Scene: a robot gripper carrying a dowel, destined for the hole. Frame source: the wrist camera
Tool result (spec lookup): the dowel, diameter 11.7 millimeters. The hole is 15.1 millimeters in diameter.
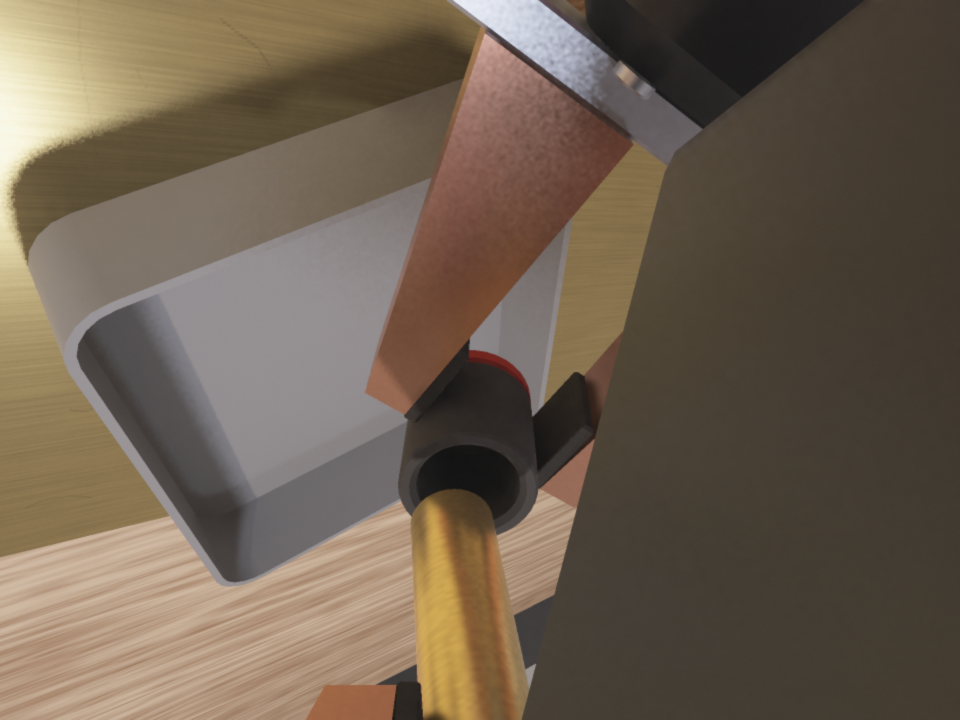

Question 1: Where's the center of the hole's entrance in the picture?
(468, 490)
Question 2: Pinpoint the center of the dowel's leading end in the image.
(451, 520)
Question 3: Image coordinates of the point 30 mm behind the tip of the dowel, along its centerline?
(473, 689)
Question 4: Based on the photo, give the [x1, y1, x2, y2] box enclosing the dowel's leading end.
[416, 491, 485, 548]
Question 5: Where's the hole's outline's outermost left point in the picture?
(415, 488)
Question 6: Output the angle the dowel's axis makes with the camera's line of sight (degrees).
36°
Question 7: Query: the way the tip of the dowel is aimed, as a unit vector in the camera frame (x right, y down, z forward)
[-0.11, -0.40, 0.91]
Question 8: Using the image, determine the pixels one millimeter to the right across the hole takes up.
7.0
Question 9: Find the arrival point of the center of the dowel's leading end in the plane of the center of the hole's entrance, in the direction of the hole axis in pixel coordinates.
(452, 506)
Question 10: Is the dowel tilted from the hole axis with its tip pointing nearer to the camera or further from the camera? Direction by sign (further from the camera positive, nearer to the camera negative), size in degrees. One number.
8
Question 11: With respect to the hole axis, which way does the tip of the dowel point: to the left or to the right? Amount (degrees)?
left, 6°
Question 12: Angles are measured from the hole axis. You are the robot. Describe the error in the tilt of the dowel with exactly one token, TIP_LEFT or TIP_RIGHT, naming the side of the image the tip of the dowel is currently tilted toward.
TIP_LEFT
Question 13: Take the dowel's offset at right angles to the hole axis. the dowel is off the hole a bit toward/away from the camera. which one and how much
away, 3.1 mm
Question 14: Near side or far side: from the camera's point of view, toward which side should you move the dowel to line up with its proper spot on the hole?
Near side
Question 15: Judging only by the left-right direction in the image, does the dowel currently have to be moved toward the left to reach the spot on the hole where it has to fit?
No
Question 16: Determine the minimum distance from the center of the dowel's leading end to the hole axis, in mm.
3.8 mm
